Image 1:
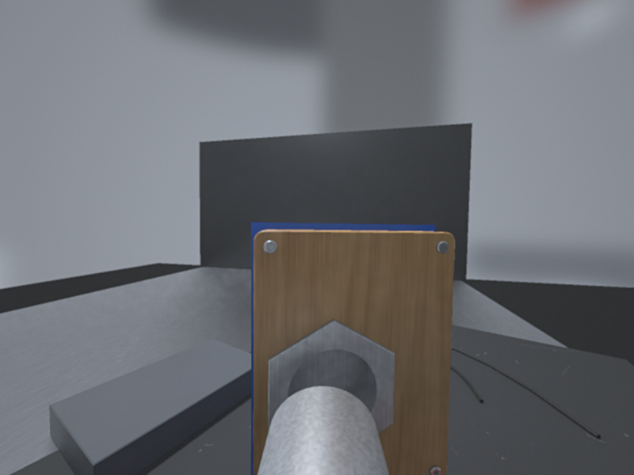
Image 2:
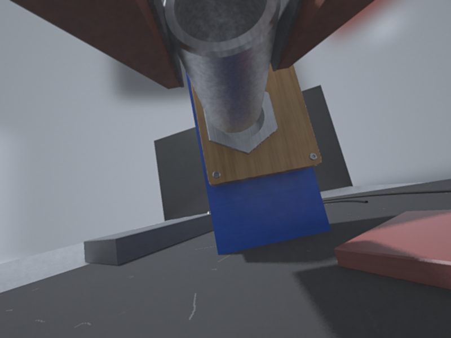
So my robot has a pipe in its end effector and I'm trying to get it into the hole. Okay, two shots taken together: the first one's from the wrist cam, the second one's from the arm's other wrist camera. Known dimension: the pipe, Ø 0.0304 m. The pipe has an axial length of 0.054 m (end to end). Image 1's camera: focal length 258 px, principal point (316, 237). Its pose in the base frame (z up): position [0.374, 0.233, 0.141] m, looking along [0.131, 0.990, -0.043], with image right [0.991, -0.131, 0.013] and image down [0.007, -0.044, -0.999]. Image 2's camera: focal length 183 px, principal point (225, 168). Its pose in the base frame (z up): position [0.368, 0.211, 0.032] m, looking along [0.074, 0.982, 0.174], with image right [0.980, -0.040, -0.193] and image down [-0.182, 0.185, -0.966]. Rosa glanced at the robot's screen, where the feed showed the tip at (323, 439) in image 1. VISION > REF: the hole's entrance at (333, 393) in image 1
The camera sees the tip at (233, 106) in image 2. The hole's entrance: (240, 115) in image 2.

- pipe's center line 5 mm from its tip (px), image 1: (323, 455)
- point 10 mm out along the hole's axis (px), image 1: (339, 415)
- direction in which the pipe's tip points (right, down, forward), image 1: [0.02, -0.05, 1.00]
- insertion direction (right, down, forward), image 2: [-0.04, 0.19, 0.98]
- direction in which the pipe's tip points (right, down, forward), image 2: [0.11, 0.15, 0.98]
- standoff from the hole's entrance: 16.2 mm
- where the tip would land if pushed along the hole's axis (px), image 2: (231, 119)
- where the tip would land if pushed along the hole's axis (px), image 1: (315, 400)

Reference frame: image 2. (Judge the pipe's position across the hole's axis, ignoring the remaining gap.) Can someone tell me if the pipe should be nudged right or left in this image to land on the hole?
It should be nudged right.

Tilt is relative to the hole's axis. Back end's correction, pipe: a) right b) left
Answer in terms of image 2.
a

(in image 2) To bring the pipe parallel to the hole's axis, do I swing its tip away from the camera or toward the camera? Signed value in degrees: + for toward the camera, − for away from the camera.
4

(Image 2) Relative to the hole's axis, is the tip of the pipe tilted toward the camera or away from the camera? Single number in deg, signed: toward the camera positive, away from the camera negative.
-4

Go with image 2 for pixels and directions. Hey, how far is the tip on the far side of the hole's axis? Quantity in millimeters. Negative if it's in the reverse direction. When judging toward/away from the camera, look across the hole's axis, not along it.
-3.9

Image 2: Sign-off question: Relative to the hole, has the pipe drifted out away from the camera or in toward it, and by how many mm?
In toward the camera, 3.9 mm
